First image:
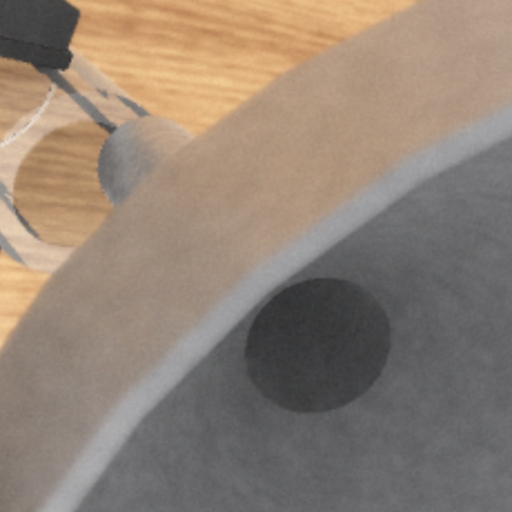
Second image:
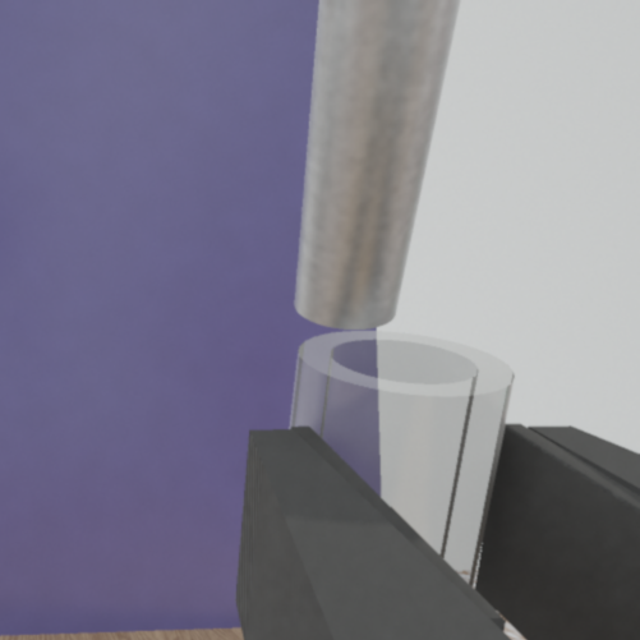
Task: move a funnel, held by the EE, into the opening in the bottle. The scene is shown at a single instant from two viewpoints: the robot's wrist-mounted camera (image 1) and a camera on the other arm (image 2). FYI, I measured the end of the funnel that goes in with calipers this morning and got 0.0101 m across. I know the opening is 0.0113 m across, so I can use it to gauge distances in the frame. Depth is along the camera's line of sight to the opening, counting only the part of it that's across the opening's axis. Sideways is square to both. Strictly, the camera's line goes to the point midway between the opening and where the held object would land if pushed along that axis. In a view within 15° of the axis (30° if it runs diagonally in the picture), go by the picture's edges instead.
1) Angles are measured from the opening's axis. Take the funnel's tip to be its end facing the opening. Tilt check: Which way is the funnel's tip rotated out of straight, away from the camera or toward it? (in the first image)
The tip is rotated 11° away from the camera.
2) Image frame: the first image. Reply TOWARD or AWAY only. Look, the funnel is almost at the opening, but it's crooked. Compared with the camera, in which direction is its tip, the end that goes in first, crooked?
AWAY
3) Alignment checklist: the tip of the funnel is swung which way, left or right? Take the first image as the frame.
right
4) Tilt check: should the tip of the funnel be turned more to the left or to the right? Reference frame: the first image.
left
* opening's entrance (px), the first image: (78,185)
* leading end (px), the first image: (147,164)
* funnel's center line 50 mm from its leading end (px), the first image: (401,435)
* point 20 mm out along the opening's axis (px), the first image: (179,293)
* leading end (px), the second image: (344,307)
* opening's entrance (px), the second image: (402,360)
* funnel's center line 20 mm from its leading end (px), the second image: (379,64)
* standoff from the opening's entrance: 4 mm
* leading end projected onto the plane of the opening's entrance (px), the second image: (339,348)
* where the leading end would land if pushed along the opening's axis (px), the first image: (129,148)
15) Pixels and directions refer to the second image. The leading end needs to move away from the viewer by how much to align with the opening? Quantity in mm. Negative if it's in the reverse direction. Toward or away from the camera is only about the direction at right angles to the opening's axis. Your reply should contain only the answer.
-1
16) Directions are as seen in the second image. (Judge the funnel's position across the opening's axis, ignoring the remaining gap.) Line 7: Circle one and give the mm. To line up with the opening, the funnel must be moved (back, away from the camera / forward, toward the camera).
Forward, toward the camera, 1 mm
